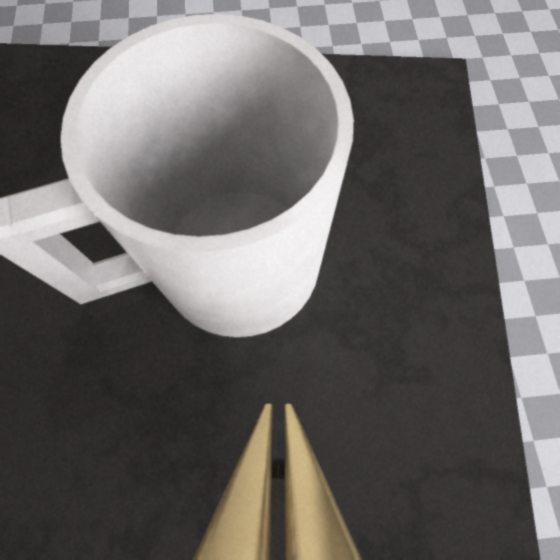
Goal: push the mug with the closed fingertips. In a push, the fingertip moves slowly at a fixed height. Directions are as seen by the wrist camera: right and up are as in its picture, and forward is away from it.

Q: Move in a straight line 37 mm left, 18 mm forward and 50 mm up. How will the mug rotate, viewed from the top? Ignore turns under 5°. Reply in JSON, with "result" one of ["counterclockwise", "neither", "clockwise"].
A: {"result": "clockwise"}
